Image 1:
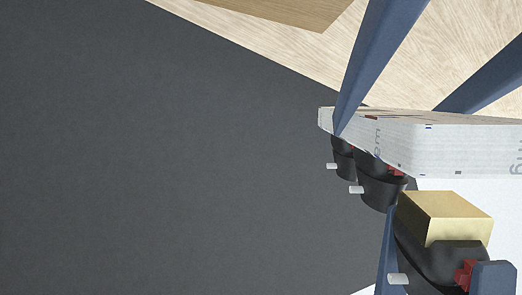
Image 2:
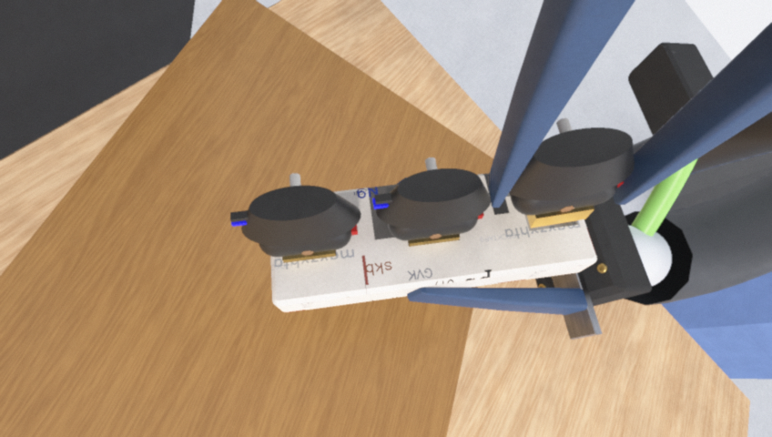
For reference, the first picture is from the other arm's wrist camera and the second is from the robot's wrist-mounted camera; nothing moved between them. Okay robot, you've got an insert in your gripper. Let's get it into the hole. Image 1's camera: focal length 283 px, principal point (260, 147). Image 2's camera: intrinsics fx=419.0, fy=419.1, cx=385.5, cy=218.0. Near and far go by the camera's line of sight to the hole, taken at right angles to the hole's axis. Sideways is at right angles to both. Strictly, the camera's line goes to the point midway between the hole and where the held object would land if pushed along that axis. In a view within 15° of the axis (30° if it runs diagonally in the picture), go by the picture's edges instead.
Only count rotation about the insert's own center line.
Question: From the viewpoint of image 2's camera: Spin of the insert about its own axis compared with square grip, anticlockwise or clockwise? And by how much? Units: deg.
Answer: anticlockwise, 6.2 degrees
